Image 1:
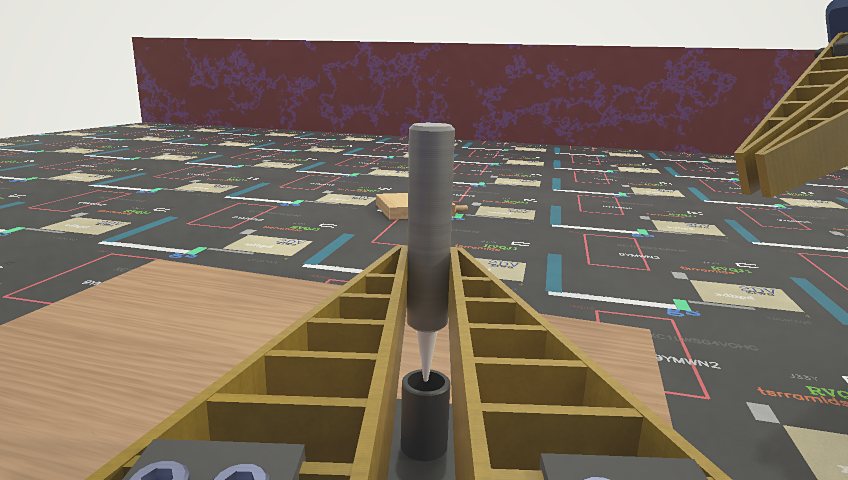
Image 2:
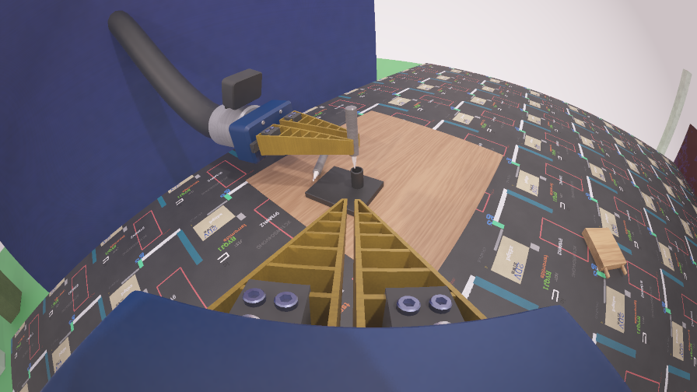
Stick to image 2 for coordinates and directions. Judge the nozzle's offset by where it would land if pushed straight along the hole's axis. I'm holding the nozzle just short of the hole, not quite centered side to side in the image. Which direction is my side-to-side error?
Leftward.
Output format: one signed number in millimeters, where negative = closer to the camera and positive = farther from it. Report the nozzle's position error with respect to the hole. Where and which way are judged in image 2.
1
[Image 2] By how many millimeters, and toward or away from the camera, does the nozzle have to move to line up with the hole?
1 mm toward the camera.
